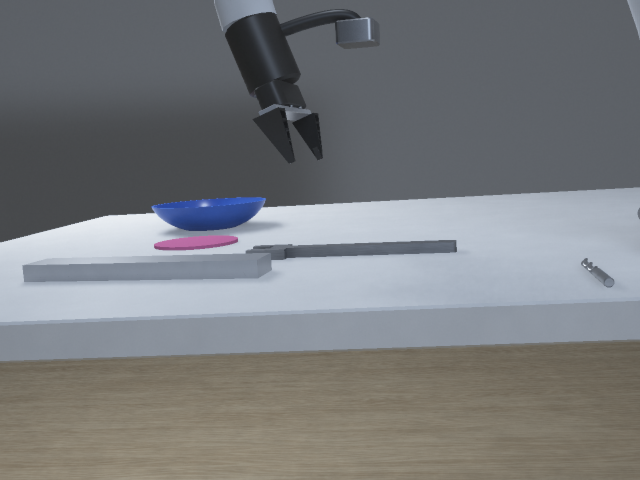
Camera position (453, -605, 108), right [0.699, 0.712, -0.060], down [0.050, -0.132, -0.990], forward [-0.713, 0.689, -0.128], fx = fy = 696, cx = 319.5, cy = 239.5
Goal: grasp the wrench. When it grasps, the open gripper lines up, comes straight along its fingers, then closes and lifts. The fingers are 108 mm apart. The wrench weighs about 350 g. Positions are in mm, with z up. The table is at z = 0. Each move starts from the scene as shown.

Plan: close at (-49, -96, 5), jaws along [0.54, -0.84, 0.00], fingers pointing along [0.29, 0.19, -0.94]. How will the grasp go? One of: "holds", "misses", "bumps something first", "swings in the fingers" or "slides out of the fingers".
holds

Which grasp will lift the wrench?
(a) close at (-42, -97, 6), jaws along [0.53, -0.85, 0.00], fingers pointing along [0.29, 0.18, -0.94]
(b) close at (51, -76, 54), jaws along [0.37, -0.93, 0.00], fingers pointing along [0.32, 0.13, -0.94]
(a)

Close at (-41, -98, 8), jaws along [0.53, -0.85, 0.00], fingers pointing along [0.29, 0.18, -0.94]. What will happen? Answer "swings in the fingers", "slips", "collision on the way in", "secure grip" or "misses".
secure grip

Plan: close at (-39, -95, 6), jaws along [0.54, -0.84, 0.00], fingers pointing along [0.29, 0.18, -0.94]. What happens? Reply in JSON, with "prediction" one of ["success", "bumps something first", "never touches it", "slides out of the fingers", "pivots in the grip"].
{"prediction": "success"}

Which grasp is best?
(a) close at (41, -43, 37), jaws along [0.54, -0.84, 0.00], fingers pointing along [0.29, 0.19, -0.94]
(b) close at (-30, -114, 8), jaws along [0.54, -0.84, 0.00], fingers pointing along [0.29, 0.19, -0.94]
(b)
